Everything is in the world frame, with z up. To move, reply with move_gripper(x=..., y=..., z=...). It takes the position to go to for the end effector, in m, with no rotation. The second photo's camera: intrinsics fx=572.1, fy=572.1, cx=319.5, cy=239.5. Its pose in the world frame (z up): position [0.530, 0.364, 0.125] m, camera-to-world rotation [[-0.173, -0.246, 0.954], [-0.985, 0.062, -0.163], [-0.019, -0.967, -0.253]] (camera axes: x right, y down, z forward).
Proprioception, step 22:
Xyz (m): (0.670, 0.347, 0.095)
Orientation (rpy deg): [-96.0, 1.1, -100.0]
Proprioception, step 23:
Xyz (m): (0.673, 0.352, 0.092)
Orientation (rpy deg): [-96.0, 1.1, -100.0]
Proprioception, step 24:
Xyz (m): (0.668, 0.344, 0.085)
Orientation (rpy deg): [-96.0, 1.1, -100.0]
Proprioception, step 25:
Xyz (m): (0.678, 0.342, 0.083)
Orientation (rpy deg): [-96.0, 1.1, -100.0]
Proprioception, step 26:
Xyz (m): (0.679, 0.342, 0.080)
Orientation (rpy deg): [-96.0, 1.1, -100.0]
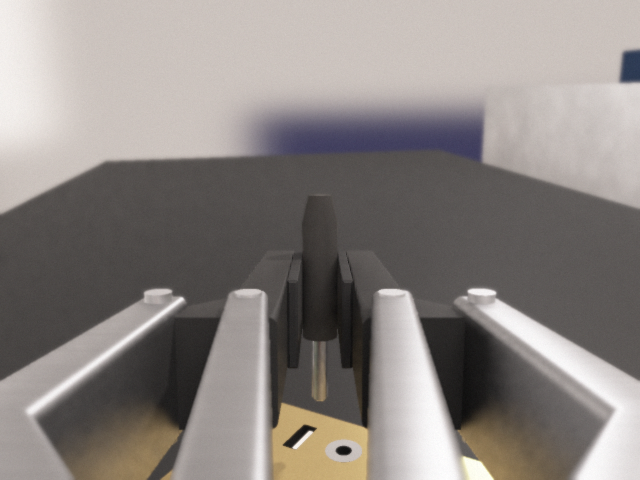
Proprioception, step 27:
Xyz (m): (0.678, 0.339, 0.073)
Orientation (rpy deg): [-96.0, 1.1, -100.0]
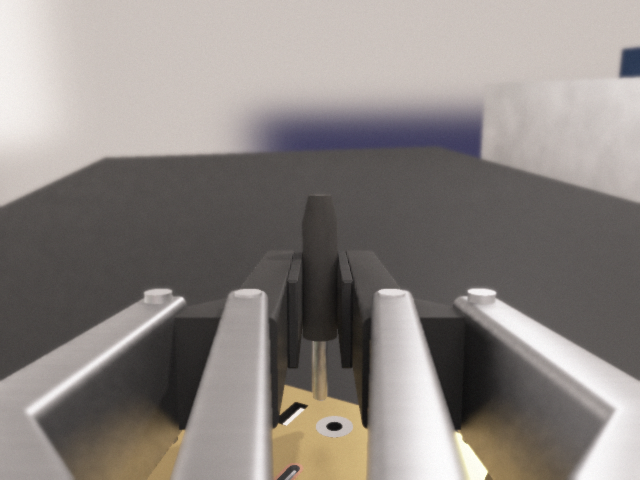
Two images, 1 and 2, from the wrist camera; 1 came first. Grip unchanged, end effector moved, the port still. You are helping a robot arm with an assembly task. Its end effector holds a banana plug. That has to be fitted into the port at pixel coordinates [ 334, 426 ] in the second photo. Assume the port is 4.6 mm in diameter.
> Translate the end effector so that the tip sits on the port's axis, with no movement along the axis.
move_gripper(x=0.677, y=0.335, z=0.073)
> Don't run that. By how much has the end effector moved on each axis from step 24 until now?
(0.010, -0.005, -0.012)
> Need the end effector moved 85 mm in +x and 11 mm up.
move_gripper(x=0.763, y=0.339, z=0.084)
